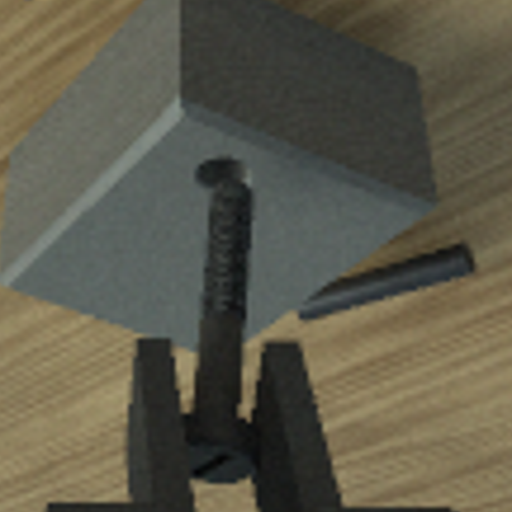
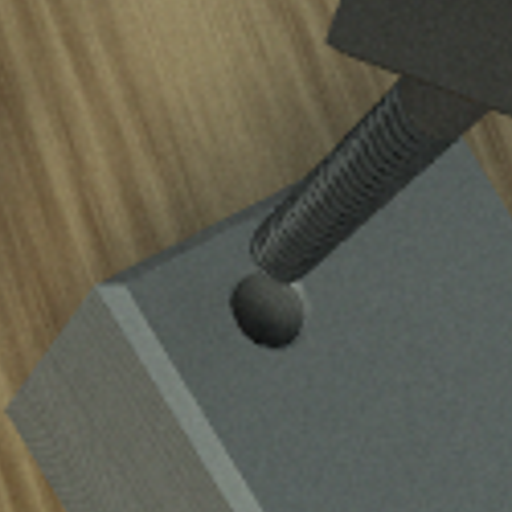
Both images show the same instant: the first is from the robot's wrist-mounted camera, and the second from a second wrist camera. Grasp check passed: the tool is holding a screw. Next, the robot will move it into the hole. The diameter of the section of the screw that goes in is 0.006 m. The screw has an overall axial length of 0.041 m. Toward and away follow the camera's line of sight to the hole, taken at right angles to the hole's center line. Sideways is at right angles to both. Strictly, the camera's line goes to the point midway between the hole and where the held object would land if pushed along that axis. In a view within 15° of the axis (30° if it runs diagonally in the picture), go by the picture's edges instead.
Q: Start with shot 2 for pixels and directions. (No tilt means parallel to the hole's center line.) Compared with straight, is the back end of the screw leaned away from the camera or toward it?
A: Toward the camera

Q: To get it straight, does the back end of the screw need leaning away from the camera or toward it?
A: Away from the camera

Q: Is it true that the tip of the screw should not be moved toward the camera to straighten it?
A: No

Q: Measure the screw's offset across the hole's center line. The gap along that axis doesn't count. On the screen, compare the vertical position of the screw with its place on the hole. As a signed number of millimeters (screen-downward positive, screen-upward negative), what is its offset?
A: -2.9 mm
